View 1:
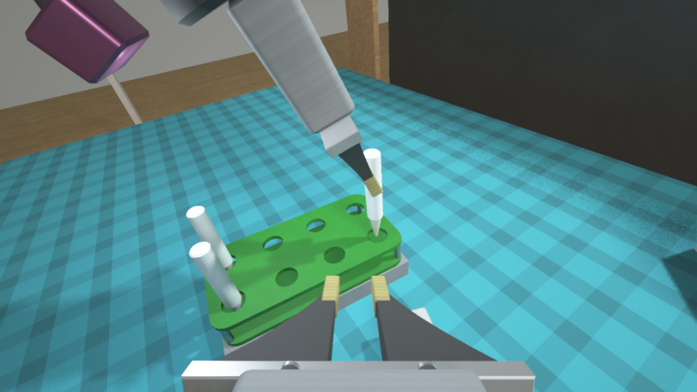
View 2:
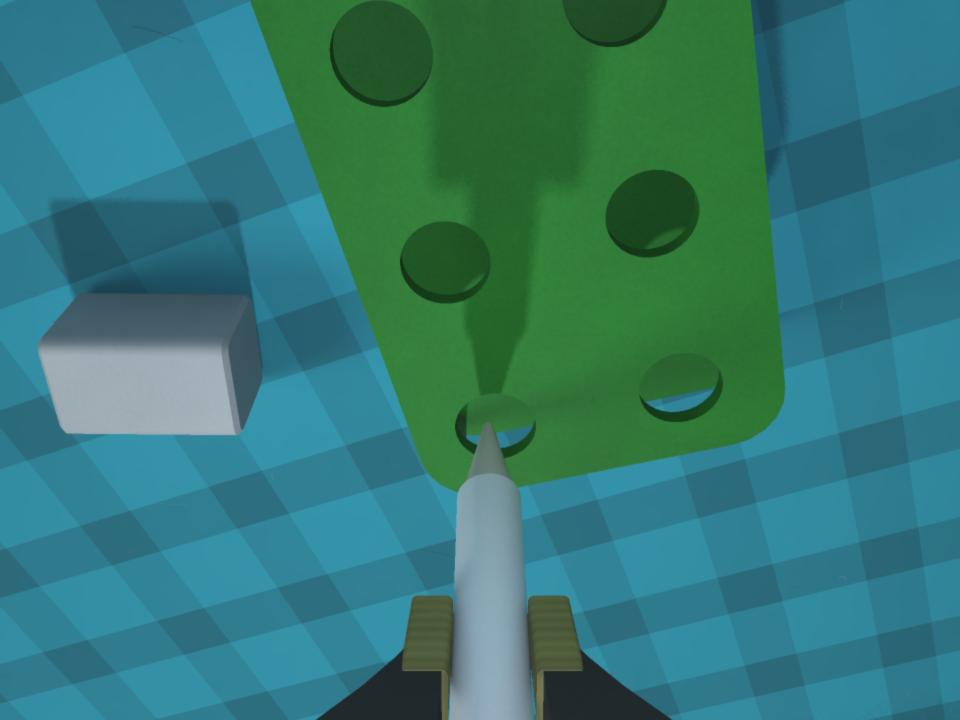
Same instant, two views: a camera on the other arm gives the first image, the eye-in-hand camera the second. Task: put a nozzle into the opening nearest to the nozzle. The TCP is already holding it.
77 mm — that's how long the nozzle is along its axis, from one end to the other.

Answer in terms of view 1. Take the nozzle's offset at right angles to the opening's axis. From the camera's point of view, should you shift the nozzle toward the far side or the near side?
The far side

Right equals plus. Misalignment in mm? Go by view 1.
-1 mm

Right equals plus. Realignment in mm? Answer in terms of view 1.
1 mm
